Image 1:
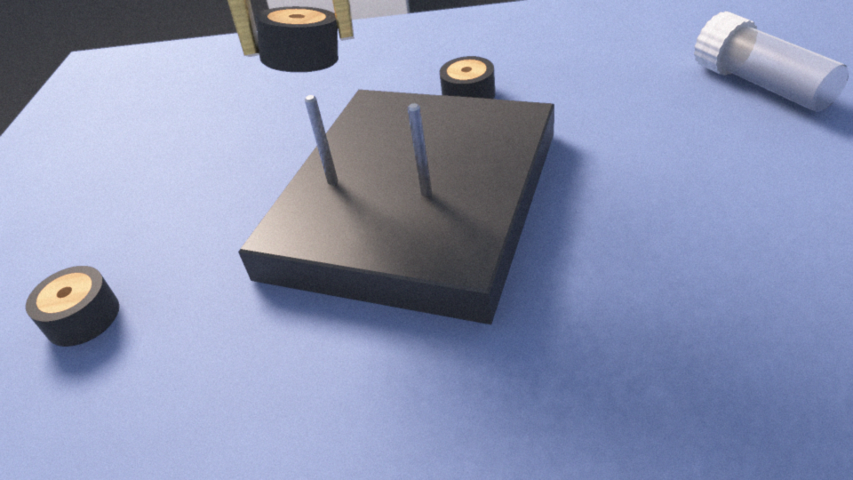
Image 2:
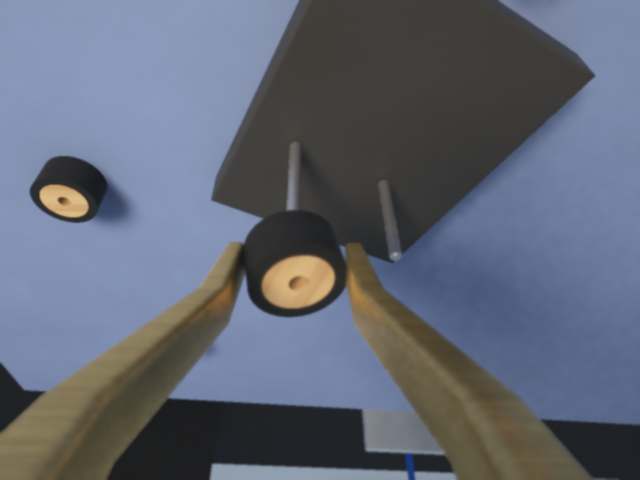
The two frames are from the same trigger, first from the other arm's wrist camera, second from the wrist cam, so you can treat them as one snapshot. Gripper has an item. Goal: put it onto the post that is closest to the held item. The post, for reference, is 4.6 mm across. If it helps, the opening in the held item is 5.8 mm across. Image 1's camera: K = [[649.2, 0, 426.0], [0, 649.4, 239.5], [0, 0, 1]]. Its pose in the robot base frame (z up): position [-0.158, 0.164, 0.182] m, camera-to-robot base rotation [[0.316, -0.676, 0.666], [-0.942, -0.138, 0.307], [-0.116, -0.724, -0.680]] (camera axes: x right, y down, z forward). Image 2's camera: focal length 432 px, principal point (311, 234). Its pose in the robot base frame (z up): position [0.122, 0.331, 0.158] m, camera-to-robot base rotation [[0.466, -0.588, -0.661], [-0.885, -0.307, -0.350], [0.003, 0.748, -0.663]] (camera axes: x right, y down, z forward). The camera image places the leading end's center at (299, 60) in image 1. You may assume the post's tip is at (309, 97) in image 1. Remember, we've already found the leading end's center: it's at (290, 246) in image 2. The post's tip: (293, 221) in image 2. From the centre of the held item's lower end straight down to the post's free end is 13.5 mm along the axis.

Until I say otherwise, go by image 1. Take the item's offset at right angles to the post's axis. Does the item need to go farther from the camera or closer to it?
Closer to the camera, by 3.6 mm.
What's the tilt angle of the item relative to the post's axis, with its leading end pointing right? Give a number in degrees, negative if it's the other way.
-12
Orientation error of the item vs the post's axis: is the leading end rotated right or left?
left
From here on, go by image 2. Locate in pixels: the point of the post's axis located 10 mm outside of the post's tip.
(292, 245)
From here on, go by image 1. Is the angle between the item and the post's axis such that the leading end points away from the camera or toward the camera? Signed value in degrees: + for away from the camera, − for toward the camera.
-8
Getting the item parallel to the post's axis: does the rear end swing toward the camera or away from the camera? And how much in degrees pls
toward, 8 degrees
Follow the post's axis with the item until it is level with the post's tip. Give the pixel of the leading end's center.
(308, 92)
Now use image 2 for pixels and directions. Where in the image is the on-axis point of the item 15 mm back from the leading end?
(298, 281)
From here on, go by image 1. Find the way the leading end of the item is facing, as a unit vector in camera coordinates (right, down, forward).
[-0.05, 0.84, 0.54]
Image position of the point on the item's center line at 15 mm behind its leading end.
(297, 18)
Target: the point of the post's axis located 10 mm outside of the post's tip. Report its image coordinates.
(303, 73)
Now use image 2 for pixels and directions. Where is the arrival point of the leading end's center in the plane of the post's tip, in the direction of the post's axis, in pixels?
(291, 214)
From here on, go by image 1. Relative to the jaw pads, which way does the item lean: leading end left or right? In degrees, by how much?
left, 11 degrees
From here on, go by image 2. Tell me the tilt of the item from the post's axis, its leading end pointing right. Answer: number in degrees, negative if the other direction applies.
-10
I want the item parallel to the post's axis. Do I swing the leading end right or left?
right
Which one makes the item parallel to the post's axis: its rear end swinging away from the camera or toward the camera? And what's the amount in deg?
away, 9 degrees
